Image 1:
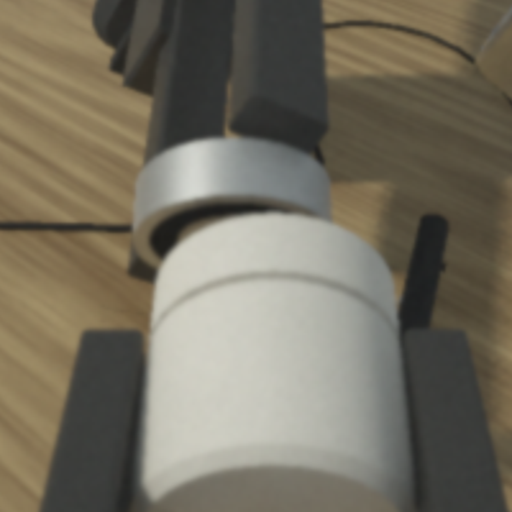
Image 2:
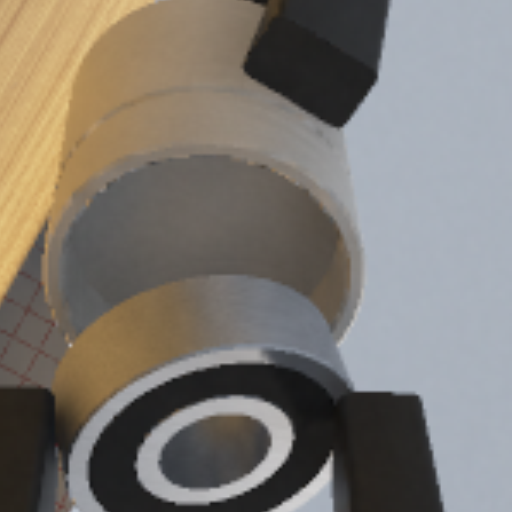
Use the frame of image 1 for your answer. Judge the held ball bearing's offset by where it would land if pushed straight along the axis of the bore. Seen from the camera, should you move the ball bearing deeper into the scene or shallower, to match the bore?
Deeper

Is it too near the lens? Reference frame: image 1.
Yes

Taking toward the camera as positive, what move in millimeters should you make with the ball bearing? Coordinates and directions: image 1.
-2 mm

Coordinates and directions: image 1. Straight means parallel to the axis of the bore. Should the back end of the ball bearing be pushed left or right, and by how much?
Right, 2.2°

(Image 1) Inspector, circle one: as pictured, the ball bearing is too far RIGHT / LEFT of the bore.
Left

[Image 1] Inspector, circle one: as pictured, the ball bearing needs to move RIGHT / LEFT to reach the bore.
Right

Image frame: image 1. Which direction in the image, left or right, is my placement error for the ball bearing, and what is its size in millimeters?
Left, 6 mm

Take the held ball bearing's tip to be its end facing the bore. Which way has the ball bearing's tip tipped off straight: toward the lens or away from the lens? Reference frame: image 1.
Away from the lens, by 16.3°.

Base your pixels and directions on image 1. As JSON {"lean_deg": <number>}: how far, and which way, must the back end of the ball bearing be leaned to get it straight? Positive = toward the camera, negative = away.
{"lean_deg": -16.3}
